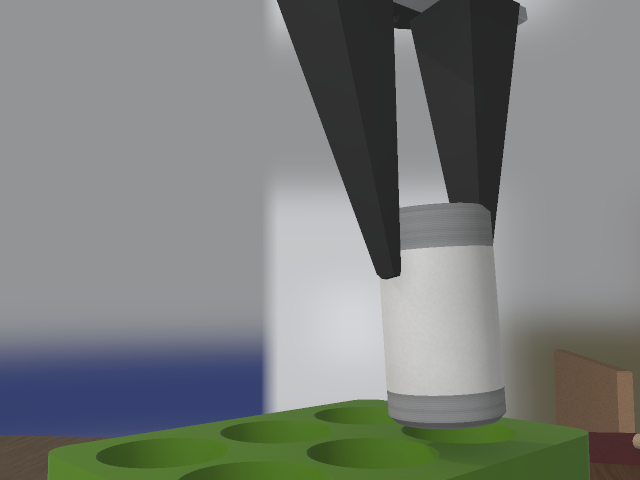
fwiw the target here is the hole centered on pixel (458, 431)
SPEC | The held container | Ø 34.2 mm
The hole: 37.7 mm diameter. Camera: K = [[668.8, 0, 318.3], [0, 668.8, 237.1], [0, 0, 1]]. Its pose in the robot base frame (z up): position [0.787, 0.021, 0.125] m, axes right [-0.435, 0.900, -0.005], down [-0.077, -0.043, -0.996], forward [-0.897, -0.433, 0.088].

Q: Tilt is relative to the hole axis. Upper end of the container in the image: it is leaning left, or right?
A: left

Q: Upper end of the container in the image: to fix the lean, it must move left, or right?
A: right

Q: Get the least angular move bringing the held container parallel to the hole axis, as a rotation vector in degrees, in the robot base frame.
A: [-3, -1, 0]

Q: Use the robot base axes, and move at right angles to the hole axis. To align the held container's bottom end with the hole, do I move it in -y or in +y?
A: -y

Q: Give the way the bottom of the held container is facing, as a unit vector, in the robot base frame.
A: [-0.02, 0.05, -1.00]

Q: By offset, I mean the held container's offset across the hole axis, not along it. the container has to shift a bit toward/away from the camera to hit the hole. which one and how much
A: away, 24.5 mm

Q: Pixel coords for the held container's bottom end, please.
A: [447, 418]

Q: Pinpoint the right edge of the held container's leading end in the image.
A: [499, 417]

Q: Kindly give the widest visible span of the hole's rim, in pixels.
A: 117 px

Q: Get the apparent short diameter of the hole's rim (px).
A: 23 px

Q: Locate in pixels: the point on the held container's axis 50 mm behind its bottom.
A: [434, 250]

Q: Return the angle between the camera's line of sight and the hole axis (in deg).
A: 79 degrees

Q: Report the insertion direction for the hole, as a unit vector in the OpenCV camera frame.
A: [0.01, 1.00, -0.09]

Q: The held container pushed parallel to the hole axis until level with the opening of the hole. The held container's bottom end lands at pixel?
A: [447, 447]

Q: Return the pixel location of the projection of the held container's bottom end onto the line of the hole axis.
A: [458, 405]

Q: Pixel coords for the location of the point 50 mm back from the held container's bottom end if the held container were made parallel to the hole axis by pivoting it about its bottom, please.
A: [443, 249]
